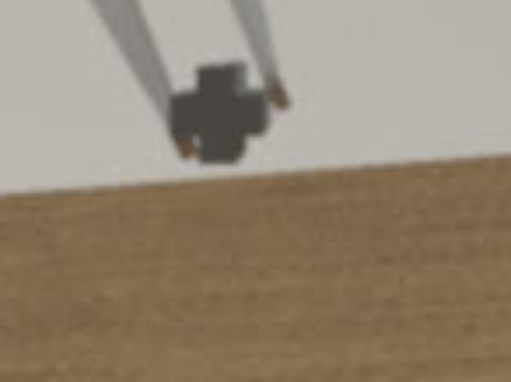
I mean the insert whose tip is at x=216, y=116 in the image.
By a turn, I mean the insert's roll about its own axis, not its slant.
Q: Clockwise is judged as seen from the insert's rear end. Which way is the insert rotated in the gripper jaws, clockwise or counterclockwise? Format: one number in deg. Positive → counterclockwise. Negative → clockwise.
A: 25

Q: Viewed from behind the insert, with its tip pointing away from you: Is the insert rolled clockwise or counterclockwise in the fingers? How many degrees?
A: Counterclockwise, 25 degrees

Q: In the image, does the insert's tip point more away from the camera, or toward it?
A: Toward
